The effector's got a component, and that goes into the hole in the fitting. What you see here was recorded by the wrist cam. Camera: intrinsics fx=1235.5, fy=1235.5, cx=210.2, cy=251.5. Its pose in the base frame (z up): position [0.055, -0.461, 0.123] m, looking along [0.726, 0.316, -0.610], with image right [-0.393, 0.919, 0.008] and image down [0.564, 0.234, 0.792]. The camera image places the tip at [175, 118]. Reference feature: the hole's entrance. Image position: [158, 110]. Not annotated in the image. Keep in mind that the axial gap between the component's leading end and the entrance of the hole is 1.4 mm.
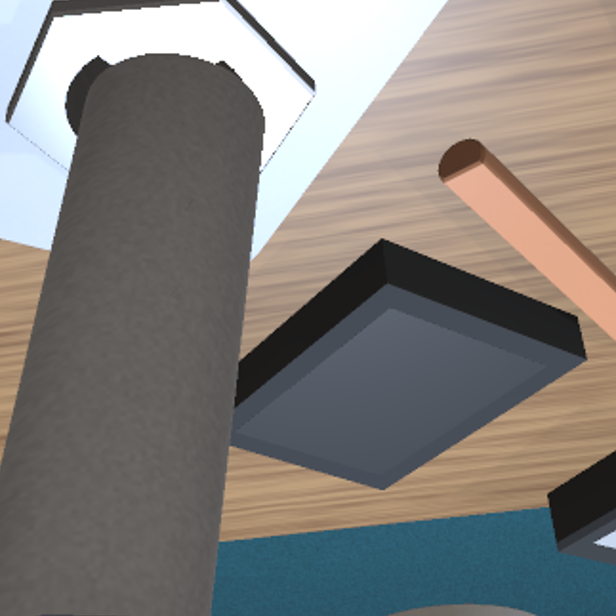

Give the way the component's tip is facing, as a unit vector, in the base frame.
[-0.06, 0.10, -0.99]
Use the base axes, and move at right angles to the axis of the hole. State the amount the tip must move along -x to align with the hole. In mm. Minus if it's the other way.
-1
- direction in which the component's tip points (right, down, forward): [0.11, -0.80, 0.60]
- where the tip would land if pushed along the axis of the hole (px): [175, 110]
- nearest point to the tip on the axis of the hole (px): [158, 119]
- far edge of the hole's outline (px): [158, 172]
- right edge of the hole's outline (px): [251, 112]
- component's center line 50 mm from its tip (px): [106, 517]
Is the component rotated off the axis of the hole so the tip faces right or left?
right
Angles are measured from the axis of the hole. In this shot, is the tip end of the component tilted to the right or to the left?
It's tilted to the right.
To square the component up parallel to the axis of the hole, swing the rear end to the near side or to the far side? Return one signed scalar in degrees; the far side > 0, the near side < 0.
-1
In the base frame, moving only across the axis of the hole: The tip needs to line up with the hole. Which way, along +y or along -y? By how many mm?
-y, 2 mm
